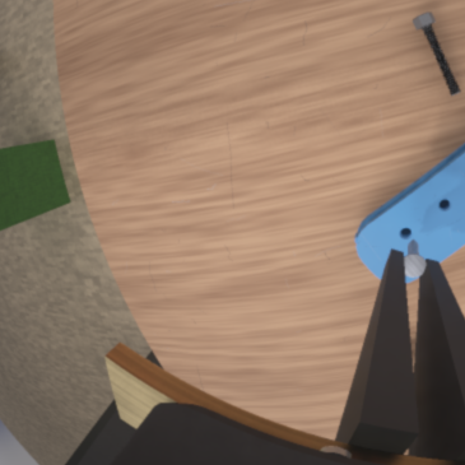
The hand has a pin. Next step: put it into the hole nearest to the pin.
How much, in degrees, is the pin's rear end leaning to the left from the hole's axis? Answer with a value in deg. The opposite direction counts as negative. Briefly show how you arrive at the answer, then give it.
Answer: Tip at (413,239)
20 mm back along its center line: (413,256)
If it were straight, that would be at (418,258)
The difference has a component of 4.9 px to the left
At about 2.37 px/mm, that's 4.9 / 2.37 = 2.1 mm
Its rear end leans asin(2.1 / 20) = 6° that way, so its tip points to the right
Answer: 6
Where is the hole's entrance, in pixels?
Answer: (406,233)
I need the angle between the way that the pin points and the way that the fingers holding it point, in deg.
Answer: 5°
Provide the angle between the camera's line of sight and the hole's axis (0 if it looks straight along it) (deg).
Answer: 24°
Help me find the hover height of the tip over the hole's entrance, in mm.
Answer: 6.3 mm
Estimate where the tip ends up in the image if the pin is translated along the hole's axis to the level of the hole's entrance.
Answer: (411,234)
